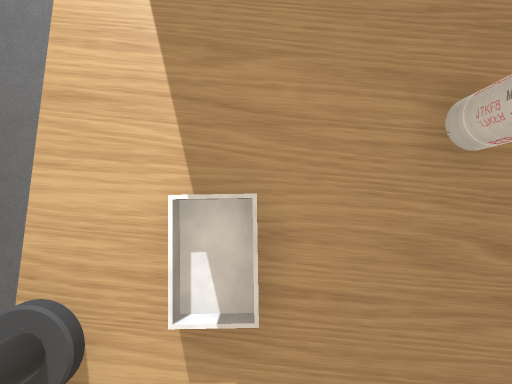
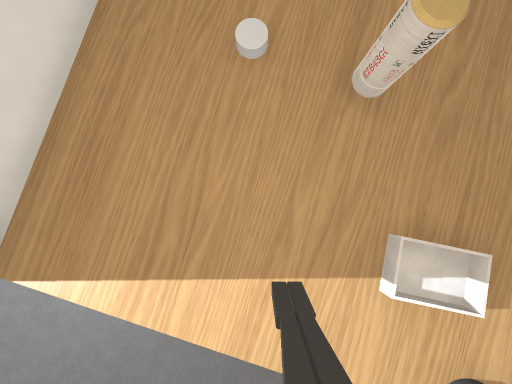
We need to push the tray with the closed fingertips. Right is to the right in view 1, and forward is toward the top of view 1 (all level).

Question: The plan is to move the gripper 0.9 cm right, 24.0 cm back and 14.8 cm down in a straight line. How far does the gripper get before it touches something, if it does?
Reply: All the way
